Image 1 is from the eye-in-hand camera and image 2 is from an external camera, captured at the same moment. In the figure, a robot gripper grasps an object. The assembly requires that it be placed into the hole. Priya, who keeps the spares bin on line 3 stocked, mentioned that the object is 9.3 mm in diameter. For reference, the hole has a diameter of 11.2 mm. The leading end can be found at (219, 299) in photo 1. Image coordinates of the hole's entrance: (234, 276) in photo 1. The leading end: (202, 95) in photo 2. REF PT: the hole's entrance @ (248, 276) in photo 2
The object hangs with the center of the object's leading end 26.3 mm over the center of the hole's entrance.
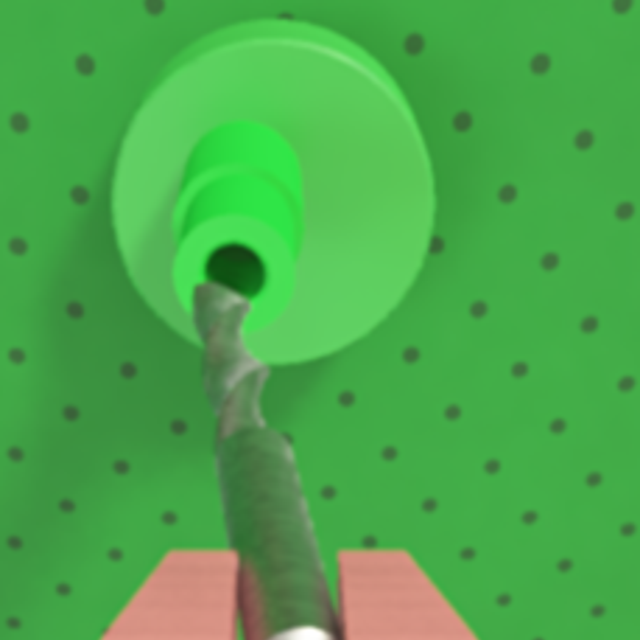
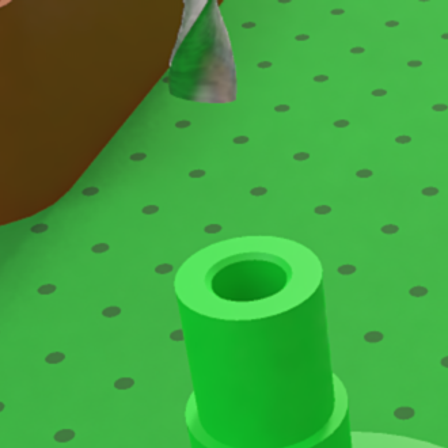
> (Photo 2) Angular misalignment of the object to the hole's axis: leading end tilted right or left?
left
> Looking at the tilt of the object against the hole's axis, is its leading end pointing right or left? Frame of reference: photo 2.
left
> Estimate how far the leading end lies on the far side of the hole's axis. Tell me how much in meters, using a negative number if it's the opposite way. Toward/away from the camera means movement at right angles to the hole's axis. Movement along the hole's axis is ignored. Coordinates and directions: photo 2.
0.005
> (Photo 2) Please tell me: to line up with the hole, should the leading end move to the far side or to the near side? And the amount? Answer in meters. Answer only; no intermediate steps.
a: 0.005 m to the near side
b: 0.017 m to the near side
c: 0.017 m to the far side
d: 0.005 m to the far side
a
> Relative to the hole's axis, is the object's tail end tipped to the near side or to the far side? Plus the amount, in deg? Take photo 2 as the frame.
2° to the far side
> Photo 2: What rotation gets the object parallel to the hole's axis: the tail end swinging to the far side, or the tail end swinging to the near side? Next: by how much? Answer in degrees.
2° to the near side
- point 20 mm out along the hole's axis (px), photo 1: (231, 320)
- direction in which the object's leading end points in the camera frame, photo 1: [-0.12, -0.58, 0.81]
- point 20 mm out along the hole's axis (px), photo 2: (231, 154)
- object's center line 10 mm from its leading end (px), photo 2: (200, 24)
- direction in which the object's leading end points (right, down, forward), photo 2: [-0.06, 0.77, 0.64]
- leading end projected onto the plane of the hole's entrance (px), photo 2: (227, 258)
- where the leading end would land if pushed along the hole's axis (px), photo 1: (225, 243)
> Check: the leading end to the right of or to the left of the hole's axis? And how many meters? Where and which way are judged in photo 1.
0.002 m left
